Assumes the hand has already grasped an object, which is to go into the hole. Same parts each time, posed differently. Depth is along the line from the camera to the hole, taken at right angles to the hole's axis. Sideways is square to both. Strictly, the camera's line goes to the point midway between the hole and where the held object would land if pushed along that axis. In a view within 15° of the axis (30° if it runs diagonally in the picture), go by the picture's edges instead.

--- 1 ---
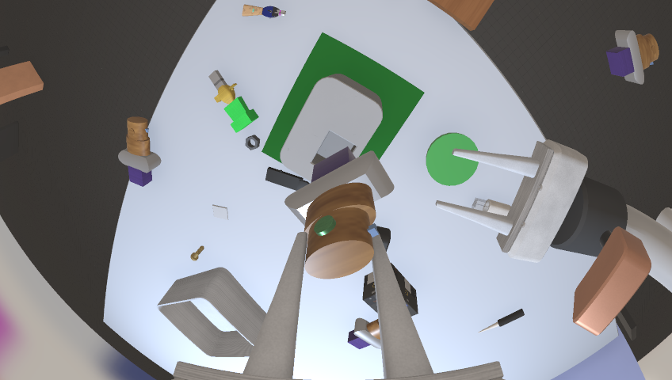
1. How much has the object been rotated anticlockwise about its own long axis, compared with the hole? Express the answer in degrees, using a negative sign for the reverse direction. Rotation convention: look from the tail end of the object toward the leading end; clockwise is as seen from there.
-29

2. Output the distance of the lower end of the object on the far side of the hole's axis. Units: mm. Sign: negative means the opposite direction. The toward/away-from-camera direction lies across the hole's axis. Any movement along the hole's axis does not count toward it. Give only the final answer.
-4

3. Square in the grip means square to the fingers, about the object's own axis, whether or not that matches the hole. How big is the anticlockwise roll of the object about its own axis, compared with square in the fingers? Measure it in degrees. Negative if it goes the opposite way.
32

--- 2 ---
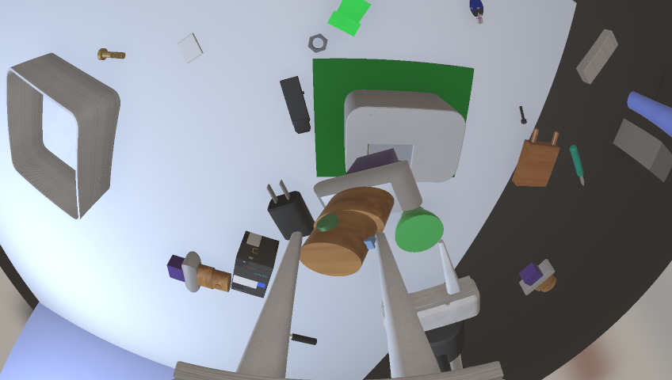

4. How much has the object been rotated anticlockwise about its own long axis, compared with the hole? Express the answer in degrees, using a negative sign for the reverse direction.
27

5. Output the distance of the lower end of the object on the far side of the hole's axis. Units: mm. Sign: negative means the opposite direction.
-3

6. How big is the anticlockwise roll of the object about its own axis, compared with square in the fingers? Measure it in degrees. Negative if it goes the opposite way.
28

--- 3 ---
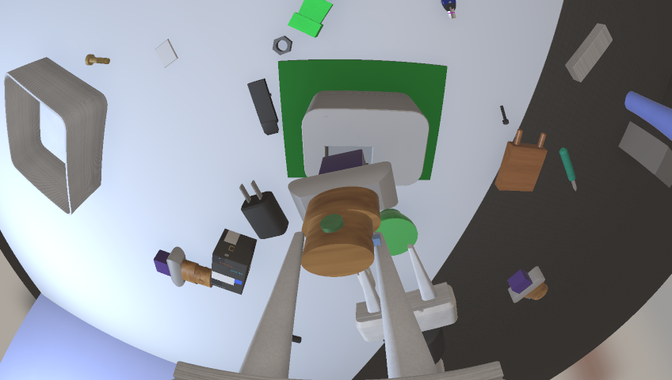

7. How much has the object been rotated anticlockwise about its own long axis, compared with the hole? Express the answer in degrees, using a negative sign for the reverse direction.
15

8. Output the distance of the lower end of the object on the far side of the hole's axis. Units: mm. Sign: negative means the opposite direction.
1

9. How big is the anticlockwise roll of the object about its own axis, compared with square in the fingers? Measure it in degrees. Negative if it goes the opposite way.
15

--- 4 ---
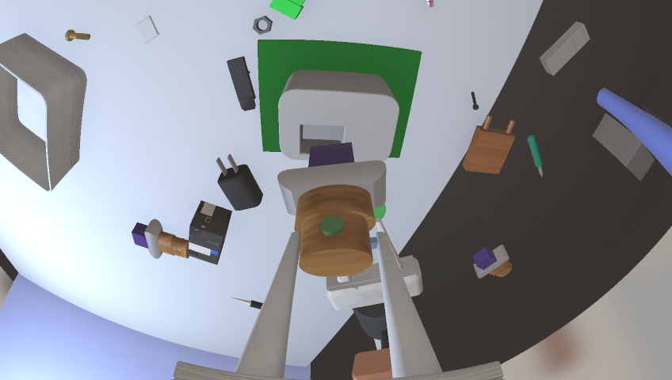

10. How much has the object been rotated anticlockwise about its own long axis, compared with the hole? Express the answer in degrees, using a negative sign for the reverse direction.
10

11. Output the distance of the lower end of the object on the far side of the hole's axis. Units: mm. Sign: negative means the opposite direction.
2

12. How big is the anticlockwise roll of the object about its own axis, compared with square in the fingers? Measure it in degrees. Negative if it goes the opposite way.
6

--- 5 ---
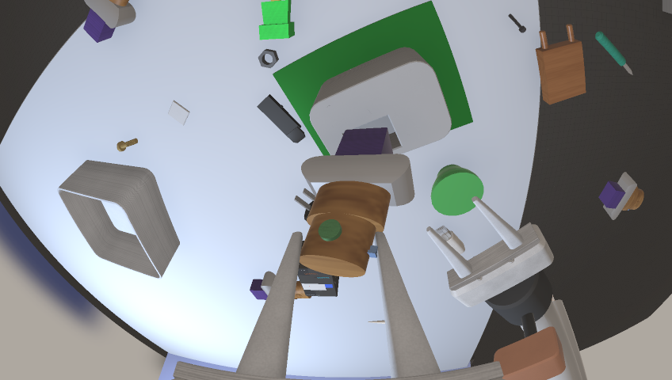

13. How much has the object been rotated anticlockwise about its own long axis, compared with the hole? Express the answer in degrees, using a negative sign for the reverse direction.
-12

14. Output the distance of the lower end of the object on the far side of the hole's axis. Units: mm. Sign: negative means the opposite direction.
-3

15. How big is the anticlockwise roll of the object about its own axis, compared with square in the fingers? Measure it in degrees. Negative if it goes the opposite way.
18

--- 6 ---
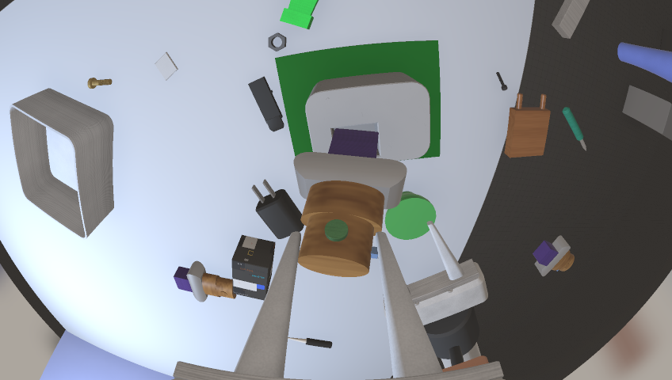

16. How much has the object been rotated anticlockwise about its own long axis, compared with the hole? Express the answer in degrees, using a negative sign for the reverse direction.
-8

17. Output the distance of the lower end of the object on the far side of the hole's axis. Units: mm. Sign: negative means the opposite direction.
-5

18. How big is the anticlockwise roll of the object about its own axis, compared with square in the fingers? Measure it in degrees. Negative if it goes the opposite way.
2

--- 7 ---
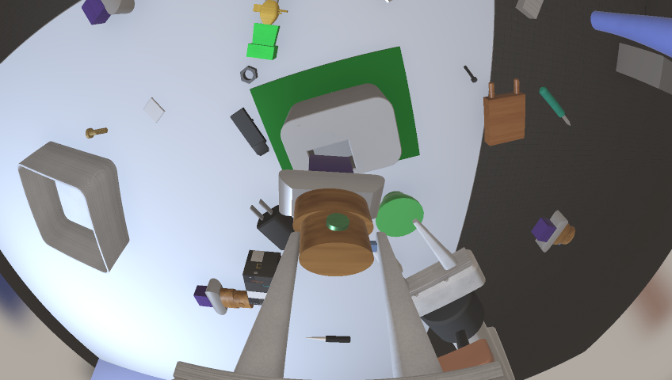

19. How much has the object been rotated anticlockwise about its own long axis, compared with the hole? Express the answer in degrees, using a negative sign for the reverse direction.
-22

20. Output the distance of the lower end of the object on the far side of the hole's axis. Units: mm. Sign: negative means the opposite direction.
-3

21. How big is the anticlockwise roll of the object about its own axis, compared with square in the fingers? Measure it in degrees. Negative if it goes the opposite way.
-6

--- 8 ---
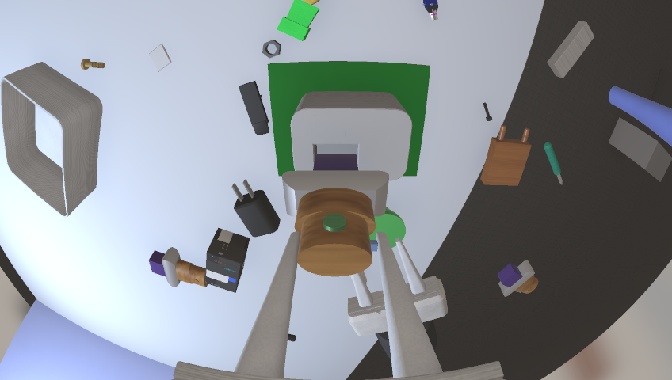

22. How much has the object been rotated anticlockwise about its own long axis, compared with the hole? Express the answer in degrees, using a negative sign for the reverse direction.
0

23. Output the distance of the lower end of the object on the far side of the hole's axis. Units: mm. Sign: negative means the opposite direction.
0

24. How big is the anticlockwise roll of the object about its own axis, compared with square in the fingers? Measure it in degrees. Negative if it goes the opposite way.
0
